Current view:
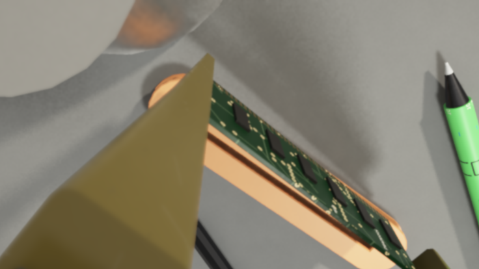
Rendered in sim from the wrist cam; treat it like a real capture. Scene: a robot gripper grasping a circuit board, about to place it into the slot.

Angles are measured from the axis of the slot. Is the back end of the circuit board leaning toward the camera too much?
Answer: No
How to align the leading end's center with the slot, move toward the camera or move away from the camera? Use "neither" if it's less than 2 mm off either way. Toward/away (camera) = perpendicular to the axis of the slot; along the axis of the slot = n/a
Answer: away
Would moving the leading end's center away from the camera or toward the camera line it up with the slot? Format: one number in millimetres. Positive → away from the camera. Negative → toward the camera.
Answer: 15.0
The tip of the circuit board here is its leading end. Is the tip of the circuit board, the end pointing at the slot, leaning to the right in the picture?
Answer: No
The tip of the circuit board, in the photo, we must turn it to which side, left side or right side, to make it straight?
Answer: right
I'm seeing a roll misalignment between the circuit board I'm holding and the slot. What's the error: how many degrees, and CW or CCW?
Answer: 4.0° CW
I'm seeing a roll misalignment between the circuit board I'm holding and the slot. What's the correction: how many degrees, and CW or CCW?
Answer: 4.0° CCW
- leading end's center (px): x=300, y=152
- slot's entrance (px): x=279, y=185
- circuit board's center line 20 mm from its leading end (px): x=311, y=181
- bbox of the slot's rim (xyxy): [175, 111, 371, 249]
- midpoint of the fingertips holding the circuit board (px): x=315, y=175
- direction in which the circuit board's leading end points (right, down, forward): [-0.09, -0.52, 0.85]
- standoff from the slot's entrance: 7.1 mm
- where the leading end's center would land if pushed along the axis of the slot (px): x=298, y=144
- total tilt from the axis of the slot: 5.9 degrees
